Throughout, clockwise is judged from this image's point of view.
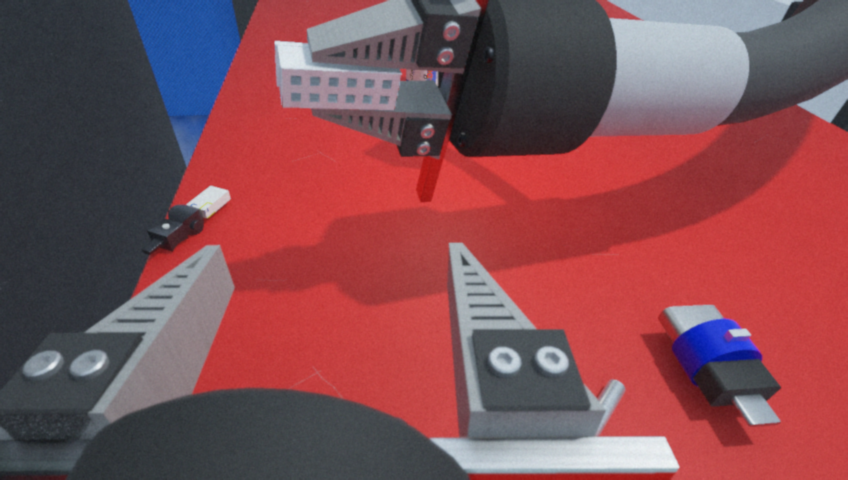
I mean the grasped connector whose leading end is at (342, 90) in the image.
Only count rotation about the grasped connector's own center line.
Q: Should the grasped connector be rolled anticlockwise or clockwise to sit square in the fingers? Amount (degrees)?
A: anticlockwise, 1.7°
